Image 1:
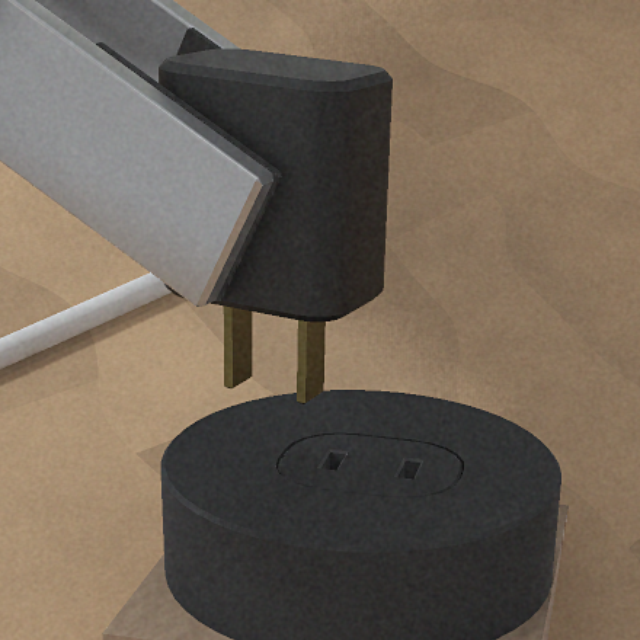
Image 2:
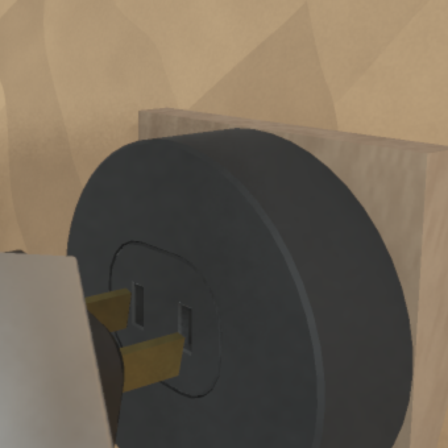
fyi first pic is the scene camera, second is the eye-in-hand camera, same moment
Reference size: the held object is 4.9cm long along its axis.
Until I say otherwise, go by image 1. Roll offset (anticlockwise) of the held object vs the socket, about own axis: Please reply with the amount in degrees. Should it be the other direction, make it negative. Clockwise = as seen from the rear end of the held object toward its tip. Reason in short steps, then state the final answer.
Across its tip, its midline runs from [234, 382] to [314, 399]
Matched to the socket, that would run from [230, 385] to [318, 395]
So it's rolled about 13° clockwise
So: -13

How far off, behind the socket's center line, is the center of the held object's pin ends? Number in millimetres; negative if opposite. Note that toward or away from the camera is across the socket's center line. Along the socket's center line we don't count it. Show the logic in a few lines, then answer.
Image 1: tip at [274, 390], socket at [371, 463]
Image 2: tip at [153, 329], socket at [160, 316]
Let g be the gap along the axis, d the offset away from image 1's camera, and s the offset to the right in image 1
s ≈ -15.6 mm
In image 1 it looks 11.0 mm out along the axis: 0.92 g + 0.4 d + 0.01 s = 11.0
In image 2 it looks 1.5 mm across the axis (down is positive): 0.97 d - 0.23 s = 1.5
Solving: g = 13.1 mm, d = -2.2 mm
So: -2.2

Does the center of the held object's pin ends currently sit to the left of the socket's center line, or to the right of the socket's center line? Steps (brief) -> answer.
Tip at [274, 390], socket at [371, 463]
Gap along the axis ≈ 13.1 mm
Pushed straight in, it lands at [274, 467]
Its miss has a component of 96.8 px to the left
Scale that way ≈ 6.2 px/mm
Offset = 96.8 / 6.2 = 15.6 mm
So: left

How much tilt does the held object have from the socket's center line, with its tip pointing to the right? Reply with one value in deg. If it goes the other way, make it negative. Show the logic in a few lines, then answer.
Tip at [274, 390]
30 mm back along its center line: [275, 199]
If it were straight, that would be at [273, 199]
The difference has a component of 2.3 px to the right
At about 6.83 px/mm, that's 2.3 / 6.83 = 0.3 mm
Its rear end leans asin(0.3 / 30) = 1° that way, so its tip points to the left
So: -1
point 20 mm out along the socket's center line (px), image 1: [374, 347]
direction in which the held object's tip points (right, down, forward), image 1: [-0.07, 0.90, 0.43]
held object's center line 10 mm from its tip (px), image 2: [96, 344]
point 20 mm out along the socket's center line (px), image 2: [61, 342]
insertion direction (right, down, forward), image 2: [0.87, -0.11, 0.48]
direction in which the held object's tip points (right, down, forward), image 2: [0.87, -0.12, 0.47]
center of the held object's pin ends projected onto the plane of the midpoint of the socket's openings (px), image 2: [220, 311]
